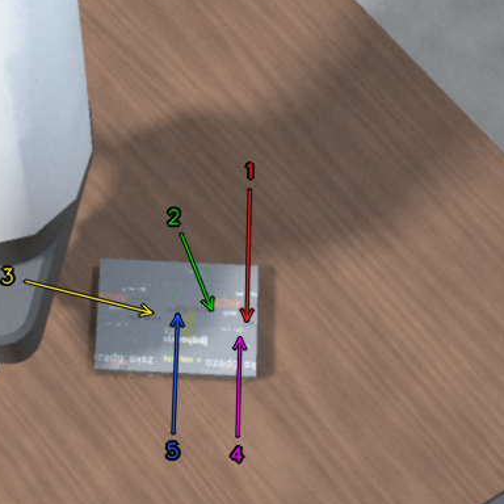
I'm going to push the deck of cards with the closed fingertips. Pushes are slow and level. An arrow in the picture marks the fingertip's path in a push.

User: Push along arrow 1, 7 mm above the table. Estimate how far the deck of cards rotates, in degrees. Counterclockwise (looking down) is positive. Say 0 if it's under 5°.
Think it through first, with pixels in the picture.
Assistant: The push goes from (249, 189) to (246, 320).
In the picture, it goes mostly down.
The center of mass is at (176, 320).
The push's line passes right of the center of mass.
Pushing down, right of the center of mass, turns it clockwise.
Answer: -32
